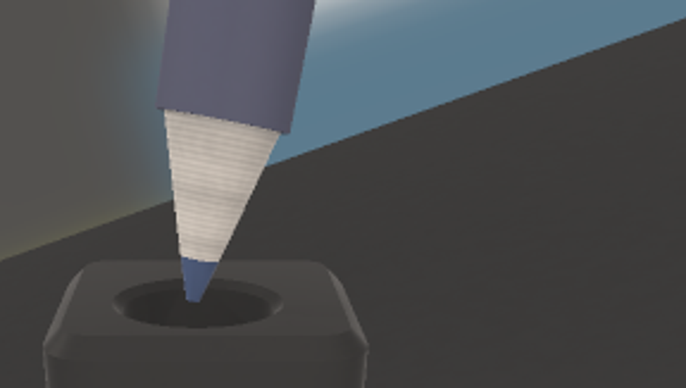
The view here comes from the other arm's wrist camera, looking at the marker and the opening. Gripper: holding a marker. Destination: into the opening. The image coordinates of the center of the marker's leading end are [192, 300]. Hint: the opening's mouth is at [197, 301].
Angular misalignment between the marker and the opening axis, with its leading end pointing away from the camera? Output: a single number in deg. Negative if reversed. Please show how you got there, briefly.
If it were straight, the marker would be seen about 74° from end-on
It's seen about 82° from end-on
Its back end leans 82 - 74 = 8° away from the camera, so its leading end points towards the camera
Answer: -8

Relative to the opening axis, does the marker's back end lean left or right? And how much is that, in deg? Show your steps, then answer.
Leading end at [192, 300]
20 mm back along its center line: [228, 86]
If it were straight, that would be at [191, 83]
The difference has a component of 37.8 px right
At about 10.66 px/mm, that's 37.8 / 10.66 = 3.5 mm
Its back end leans asin(3.5 / 20) = 10° that way, so its leading end points left
Answer: Right, 10°

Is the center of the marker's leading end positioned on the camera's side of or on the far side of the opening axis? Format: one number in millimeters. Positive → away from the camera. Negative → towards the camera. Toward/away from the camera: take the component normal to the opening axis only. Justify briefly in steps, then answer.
Leading end at [192, 300], opening at [197, 301]
Gap along the axis ≈ 0.7 mm
Pushed straight in, it lands at [192, 307]
Its miss has a component of 6.0 px towards the camera
Scale that way ≈ 2.79 px/mm
Offset = 6.0 / 2.79 = 2.2 mm
Answer: -2.2

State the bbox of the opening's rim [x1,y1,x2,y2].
[120, 280, 274, 325]

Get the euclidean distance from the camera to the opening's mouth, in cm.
10.5 cm

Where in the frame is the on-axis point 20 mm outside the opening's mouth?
[196, 89]

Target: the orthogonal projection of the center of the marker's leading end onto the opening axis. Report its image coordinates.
[197, 294]
